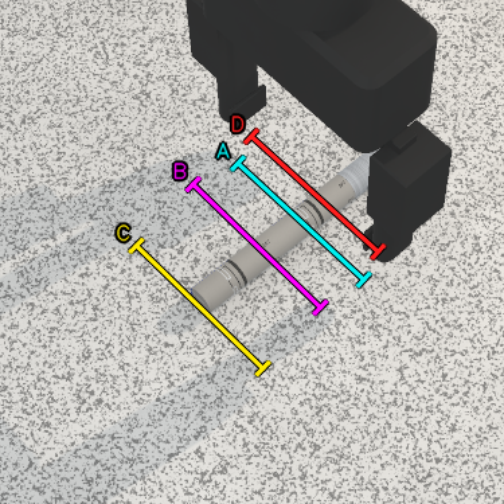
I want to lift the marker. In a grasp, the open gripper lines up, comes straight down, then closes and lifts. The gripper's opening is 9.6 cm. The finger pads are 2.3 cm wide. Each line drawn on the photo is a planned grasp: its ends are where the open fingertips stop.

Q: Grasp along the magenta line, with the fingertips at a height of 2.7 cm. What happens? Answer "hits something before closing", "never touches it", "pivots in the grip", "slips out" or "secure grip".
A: never touches it
